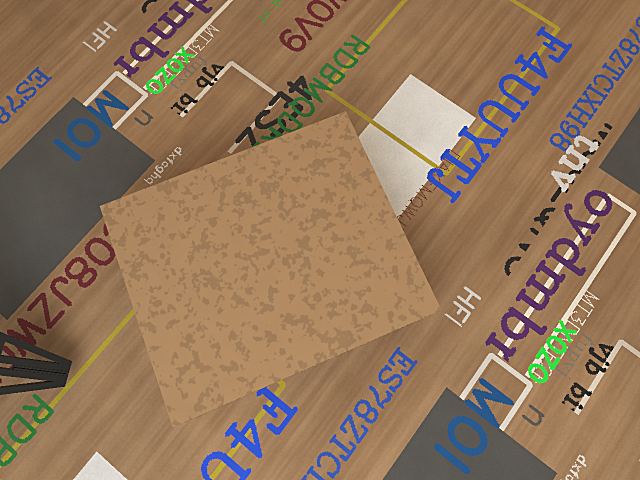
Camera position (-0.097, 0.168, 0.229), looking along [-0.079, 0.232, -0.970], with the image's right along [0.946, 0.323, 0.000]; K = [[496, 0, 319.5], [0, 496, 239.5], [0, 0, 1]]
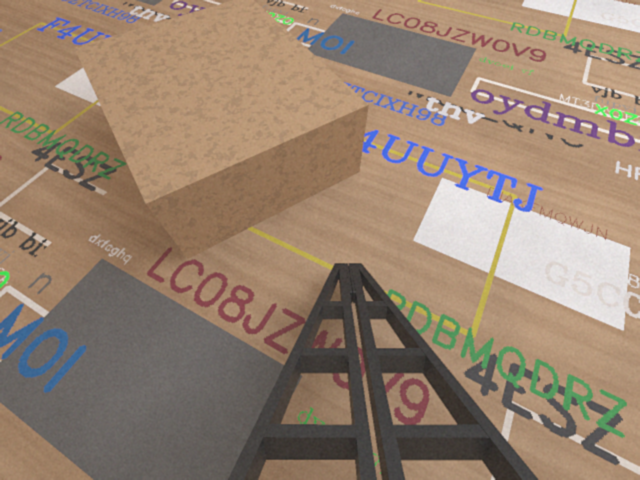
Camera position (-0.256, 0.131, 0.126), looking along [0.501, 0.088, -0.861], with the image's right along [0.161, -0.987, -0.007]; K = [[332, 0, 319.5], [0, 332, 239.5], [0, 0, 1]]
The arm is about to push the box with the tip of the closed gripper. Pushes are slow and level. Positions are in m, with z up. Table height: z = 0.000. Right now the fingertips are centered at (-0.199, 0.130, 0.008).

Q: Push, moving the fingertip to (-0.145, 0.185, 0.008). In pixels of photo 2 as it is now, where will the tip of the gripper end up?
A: (250, 154)

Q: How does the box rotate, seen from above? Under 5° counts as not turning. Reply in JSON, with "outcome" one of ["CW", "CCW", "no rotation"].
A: {"outcome": "no rotation"}
